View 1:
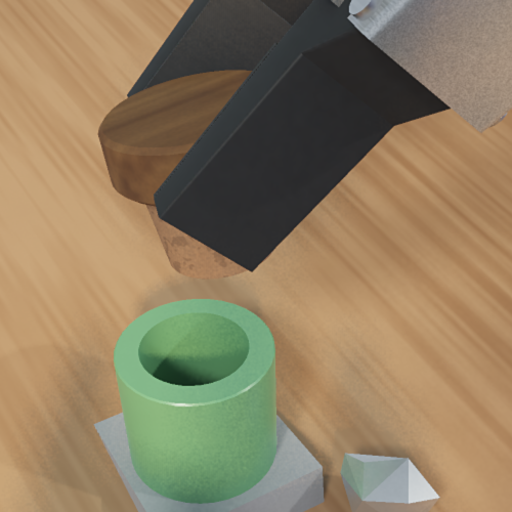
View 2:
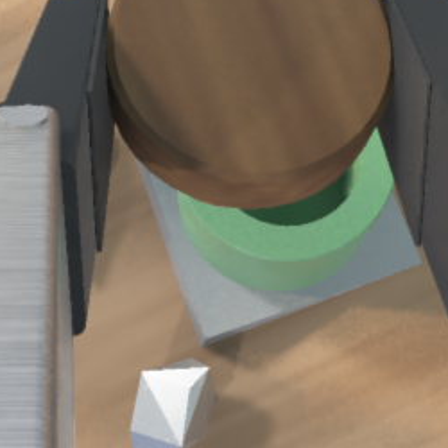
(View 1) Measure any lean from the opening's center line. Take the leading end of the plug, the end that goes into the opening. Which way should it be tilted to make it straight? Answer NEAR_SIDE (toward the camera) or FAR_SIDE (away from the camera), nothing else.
FAR_SIDE
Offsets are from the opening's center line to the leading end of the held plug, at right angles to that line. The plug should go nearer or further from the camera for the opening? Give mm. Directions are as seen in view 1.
Further, 10 mm.
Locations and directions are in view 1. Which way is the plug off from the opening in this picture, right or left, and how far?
Right, 8 mm
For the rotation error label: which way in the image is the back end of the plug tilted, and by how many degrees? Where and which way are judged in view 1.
Left, 7°
